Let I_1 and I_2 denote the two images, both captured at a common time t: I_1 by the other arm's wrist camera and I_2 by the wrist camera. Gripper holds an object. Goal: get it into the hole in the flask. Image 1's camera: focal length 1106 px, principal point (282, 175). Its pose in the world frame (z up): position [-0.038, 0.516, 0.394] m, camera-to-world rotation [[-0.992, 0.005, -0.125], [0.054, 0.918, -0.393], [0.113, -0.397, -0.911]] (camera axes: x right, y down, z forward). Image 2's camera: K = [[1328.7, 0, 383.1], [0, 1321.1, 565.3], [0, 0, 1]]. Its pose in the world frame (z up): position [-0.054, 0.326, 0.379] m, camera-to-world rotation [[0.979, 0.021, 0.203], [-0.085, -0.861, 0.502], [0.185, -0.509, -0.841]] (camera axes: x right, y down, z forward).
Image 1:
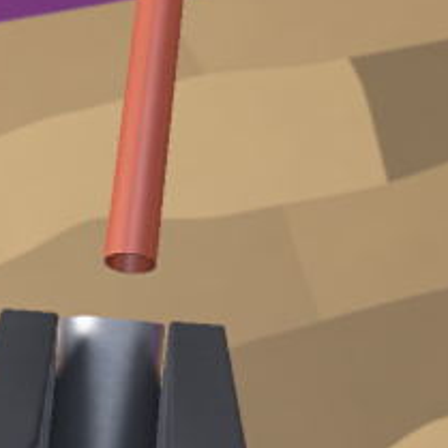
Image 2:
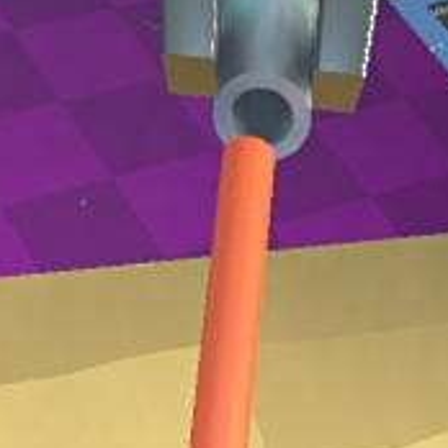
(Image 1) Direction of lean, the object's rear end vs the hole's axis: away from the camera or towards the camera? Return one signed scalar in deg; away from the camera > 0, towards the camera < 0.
16
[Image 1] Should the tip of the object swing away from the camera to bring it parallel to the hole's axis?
yes
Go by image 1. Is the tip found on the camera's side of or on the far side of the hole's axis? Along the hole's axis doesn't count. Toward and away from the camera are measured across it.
far side
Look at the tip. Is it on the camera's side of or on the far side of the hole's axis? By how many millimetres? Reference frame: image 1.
1.5 mm to the far side
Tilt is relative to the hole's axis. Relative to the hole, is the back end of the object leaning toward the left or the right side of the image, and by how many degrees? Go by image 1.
Toward the right side, 2 degrees
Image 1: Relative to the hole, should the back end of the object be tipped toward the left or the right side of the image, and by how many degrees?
Toward the left side, 2 degrees
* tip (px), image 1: (129, 263)
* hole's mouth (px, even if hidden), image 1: (113, 322)
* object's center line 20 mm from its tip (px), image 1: (144, 134)
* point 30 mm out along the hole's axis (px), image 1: (132, 101)
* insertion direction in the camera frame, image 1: [-0.06, 0.98, -0.21]
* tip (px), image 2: (248, 155)
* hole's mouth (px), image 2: (262, 117)
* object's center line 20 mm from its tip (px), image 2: (236, 270)
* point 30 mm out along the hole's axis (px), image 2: (256, 236)
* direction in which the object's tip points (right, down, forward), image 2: [0.03, -0.89, 0.46]
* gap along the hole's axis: 8.1 mm
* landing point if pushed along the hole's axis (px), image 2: (250, 126)
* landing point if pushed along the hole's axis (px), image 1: (124, 323)
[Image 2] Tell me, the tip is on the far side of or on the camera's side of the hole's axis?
far side
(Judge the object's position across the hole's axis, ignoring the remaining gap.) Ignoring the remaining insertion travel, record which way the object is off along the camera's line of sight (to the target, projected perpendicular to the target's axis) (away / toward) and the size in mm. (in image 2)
Away, 1.5 mm
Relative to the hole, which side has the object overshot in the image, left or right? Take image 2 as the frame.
Left
